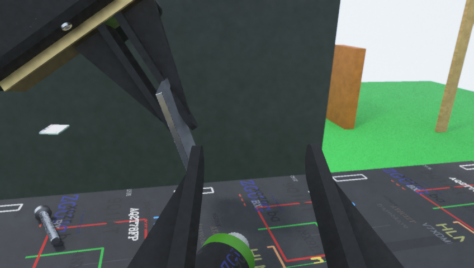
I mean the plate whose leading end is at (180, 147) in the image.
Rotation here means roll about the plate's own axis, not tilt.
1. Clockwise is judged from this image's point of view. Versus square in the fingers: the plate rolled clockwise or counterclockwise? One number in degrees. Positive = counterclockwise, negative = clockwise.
-15
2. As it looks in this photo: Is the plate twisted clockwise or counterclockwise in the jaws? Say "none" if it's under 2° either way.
Clockwise
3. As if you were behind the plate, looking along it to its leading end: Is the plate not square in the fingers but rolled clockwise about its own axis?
No
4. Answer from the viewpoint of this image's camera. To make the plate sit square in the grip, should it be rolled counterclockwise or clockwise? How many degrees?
Counterclockwise, 15°
